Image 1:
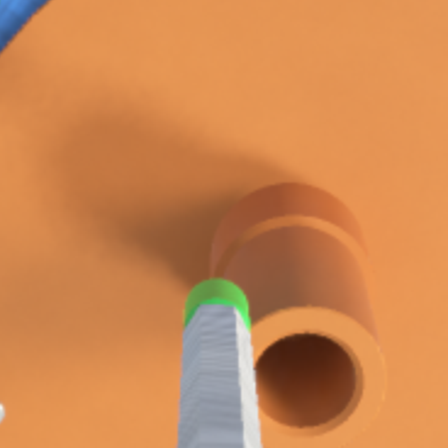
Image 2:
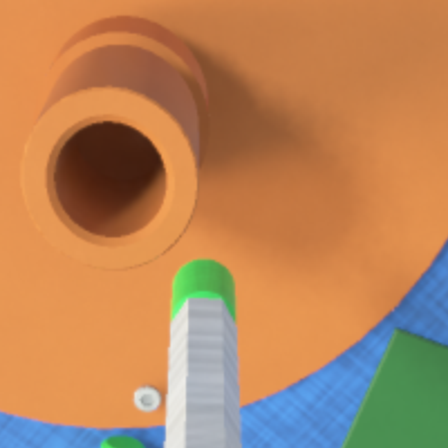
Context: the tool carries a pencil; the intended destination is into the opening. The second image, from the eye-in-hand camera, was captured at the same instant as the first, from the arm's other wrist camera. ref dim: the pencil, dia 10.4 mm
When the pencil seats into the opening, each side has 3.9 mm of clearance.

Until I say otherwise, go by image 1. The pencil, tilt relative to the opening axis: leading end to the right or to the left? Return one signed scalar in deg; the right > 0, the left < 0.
-1
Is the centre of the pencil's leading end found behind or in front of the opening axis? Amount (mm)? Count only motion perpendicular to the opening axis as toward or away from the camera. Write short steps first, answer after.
Image 1: leading end at [216, 308], opening at [304, 384]
Image 2: leading end at [204, 285], opening at [110, 182]
Let g be the gap along the axis, d the offset away from image 1's camera, and s the offset to the right in image 1
s ≈ -14.0 mm
In image 1 it looks -14.3 mm out along the axis: 0.44 g + 0.9 d + 0.06 s = -14.3
In image 2 it looks 11.8 mm out along the axis: 0.25 g - 0.92 d + 0.32 s = 11.8
Solving: g = 3.6 mm, d = -16.7 mm
So: 16.7 mm in front
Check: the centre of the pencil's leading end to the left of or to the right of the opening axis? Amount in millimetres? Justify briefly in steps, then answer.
Leading end at [216, 308], opening at [304, 384]
Gap along the axis ≈ 3.6 mm
Pushed straight in, it lands at [216, 299]
Its miss has a component of 82.1 px to the left
Scale that way ≈ 5.88 px/mm
Offset = 82.1 / 5.88 = 14.0 mm
So: 14.0 mm left
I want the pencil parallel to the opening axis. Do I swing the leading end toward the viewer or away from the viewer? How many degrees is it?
7 deg toward
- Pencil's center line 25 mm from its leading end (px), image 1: [217, 354]
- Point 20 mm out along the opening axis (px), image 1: [310, 439]
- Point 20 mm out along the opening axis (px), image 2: [102, 217]
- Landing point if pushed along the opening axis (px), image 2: [203, 278]
